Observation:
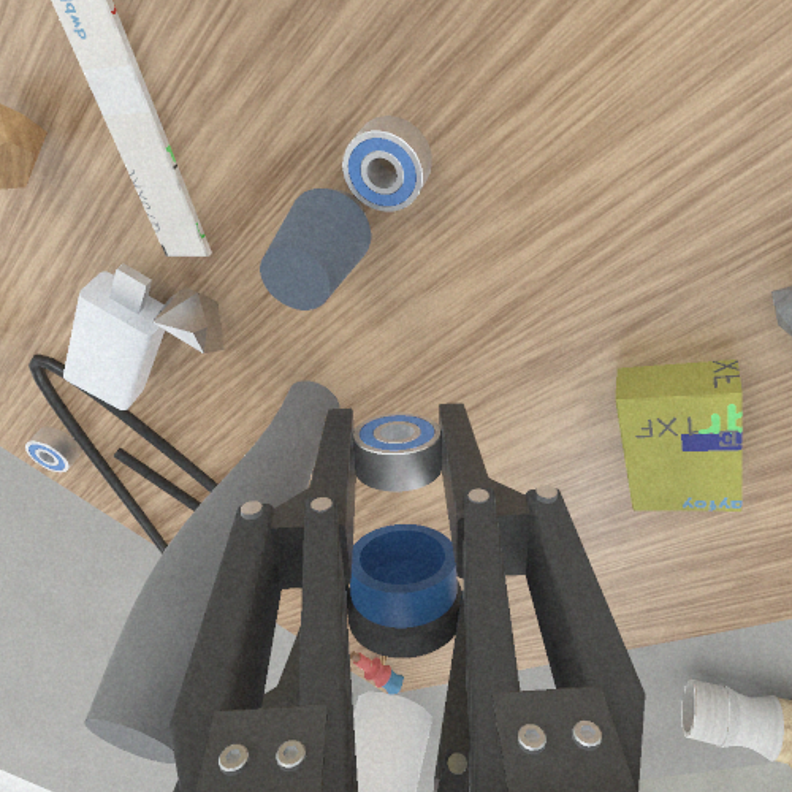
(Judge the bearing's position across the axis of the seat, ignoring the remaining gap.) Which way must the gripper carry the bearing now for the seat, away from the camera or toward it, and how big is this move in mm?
Toward the camera, 2.5 mm.
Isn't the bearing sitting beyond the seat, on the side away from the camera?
Yes
